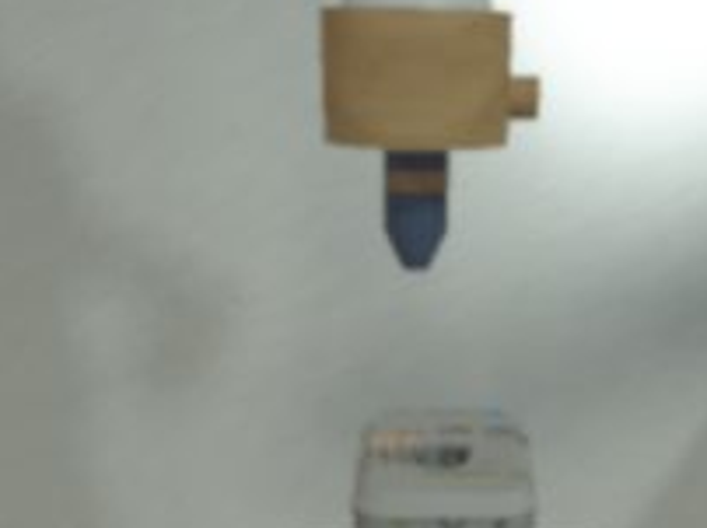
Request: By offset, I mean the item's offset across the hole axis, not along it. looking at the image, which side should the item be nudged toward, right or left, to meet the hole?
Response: right

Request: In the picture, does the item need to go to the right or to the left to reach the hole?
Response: It needs to go to the right.

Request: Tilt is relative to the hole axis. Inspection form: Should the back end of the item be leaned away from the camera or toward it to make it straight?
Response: The back end should be leaned 7° toward the camera.

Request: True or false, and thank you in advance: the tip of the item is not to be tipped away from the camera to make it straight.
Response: False

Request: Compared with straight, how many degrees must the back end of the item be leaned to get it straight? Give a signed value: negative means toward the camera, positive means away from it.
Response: -7°

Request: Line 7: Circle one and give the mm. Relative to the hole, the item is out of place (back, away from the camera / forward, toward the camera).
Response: Forward, toward the camera, 1.9 mm

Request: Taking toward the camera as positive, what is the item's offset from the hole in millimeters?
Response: 1.9 mm
